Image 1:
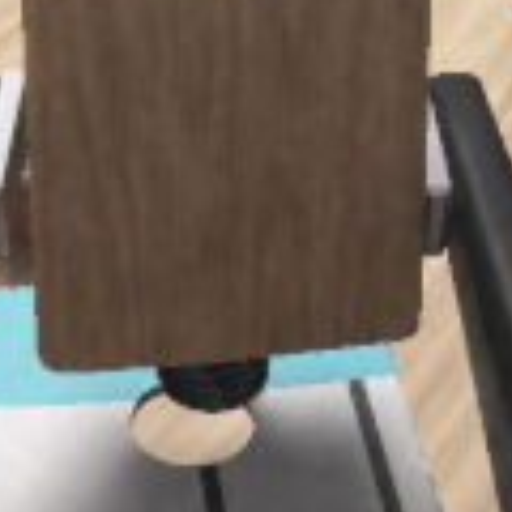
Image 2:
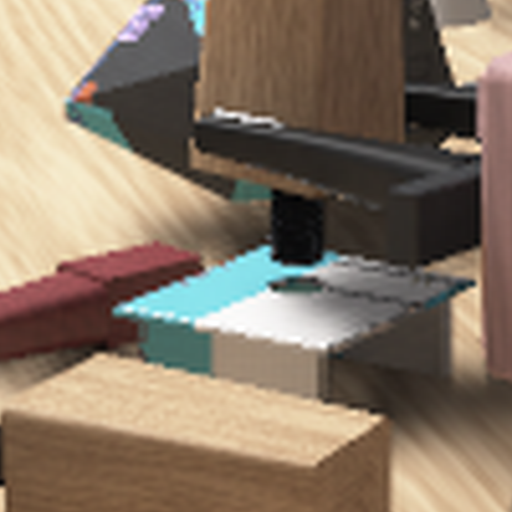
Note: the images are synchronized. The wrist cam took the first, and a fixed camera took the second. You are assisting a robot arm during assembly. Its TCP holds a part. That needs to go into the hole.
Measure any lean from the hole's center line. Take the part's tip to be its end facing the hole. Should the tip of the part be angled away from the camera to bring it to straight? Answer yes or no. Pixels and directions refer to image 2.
no
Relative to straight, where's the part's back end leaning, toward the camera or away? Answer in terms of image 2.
It's leaning toward the camera.
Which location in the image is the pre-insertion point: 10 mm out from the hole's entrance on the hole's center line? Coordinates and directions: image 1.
(191, 339)
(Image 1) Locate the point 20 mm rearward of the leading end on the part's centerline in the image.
(211, 205)
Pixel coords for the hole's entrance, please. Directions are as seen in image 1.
(192, 420)
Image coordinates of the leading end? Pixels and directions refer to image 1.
(212, 372)
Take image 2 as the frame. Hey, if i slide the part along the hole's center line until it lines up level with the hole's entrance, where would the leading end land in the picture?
(297, 281)
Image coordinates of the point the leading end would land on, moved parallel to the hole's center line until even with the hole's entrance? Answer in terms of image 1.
(212, 404)
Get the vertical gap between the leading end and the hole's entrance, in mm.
4
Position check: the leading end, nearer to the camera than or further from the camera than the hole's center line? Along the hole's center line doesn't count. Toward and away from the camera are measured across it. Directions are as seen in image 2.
Further
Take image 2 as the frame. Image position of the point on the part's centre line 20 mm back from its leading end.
(300, 149)
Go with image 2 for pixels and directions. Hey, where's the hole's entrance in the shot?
(298, 285)
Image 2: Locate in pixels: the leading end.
(296, 258)
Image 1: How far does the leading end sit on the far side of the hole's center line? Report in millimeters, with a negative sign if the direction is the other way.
+2
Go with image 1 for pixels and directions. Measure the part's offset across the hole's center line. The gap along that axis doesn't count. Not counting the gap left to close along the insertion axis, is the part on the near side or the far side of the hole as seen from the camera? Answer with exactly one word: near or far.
far
